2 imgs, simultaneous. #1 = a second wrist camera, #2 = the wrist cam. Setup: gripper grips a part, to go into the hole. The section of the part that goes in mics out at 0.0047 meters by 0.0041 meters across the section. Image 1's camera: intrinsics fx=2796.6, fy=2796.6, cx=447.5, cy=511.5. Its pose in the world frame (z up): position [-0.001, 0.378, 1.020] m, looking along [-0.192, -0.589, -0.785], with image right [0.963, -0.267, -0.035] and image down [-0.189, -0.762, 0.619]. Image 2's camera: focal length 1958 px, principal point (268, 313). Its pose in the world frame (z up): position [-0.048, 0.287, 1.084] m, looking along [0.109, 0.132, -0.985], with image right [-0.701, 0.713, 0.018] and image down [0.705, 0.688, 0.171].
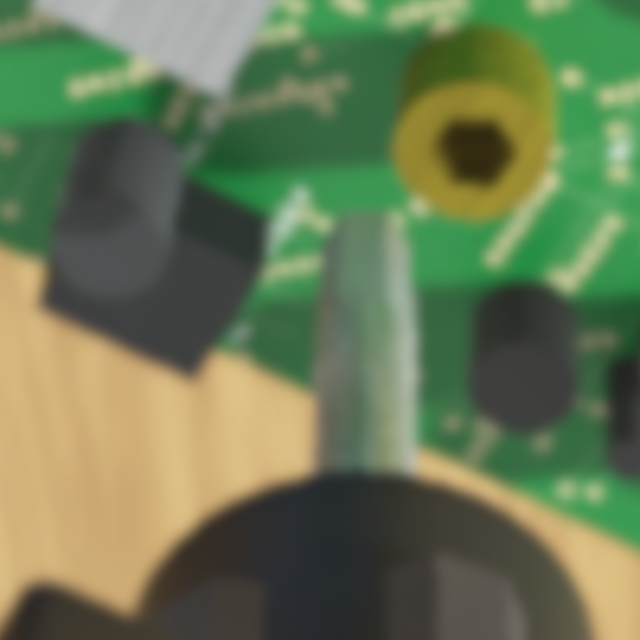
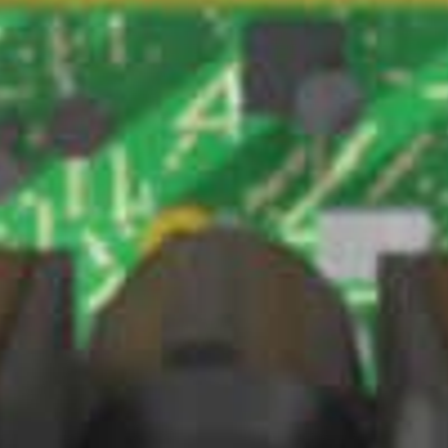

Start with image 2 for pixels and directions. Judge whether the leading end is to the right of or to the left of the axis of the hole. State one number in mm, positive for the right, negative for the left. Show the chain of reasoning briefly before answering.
Leading end at (226, 231), hole at (182, 250)
Gap along the axis ≈ 8.9 mm
Pushed straight in, it lands at (226, 219)
Its miss has a component of 44.4 px to the right
Scale that way ≈ 9.92 px/mm
Offset = 44.4 / 9.92 = 4.5 mm
=> 4.5
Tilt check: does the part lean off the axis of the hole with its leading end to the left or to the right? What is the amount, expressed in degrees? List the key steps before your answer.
Leading end at (226, 231)
50 mm back along its center line: (223, 397)
If it were straight, that would be at (223, 321)
The difference has a component of 0.1 px to the left
At about 13.99 px/mm, that's 0.1 / 13.99 = 0.0 mm
Its back end leans asin(0.0 / 50) = 0° that way
=> 0°
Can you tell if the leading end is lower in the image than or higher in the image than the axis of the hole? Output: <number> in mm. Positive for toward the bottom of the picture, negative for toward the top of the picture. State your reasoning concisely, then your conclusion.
Leading end at (226, 231), hole at (182, 250)
Gap along the axis ≈ 8.9 mm
Pushed straight in, it lands at (226, 219)
Its miss has a component of 30.3 px toward the top of the picture
Scale that way ≈ 9.83 px/mm
Offset = 30.3 / 9.83 = 3.1 mm
=> -3.1
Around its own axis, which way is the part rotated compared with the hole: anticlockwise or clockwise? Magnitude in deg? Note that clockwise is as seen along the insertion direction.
1° clockwise
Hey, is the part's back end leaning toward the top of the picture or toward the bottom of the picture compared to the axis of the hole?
Down
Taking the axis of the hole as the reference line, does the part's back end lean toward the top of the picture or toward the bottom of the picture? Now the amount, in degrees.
6° down
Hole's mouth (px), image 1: (473, 152)
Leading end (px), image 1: (365, 245)
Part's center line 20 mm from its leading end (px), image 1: (363, 443)
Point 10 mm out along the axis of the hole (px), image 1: (467, 252)
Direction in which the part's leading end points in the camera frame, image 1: [-0.02, -0.54, 0.84]
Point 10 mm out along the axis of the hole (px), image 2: (179, 264)
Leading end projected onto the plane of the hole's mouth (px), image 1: (374, 157)
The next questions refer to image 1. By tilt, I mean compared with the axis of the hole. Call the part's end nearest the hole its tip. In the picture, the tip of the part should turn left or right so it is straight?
right
